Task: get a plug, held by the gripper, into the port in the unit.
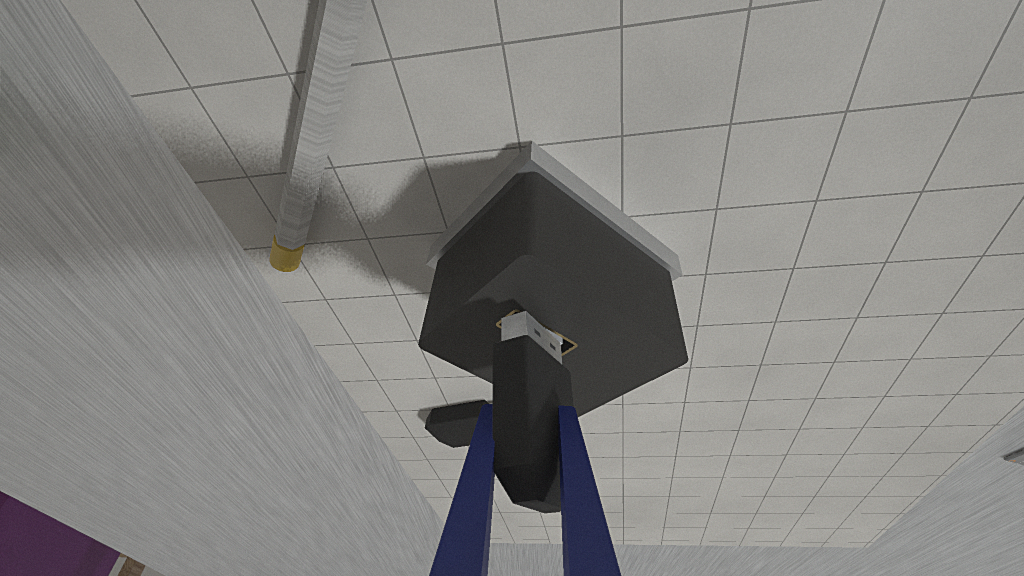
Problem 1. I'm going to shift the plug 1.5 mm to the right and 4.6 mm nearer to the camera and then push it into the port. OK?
No. That move goes the wrong way. Swing the plug's back end 5 degrees to the left and 10 degrees nearer to the camera, pivoting on its tip. Roll it 22 degrees anticlockwise, as seen from its back end. Shift the plug 1.5 mm to the right and 4.6 mm further from the camera. Then push it straight in.
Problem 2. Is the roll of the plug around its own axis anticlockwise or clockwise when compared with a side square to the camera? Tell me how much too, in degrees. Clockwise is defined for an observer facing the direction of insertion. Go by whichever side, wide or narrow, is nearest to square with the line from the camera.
Anticlockwise, 26 degrees
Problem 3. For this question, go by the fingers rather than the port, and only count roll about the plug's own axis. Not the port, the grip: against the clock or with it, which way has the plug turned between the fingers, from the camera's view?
against
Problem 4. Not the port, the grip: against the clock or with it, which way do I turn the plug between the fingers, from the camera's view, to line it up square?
with
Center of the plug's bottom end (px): (532, 330)
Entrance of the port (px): (537, 335)
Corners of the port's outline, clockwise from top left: (498, 324), (516, 311), (575, 345), (556, 356)
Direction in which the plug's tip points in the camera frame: [-0.03, -0.84, 0.54]
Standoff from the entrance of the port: 2.2 mm
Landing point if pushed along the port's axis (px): (532, 324)
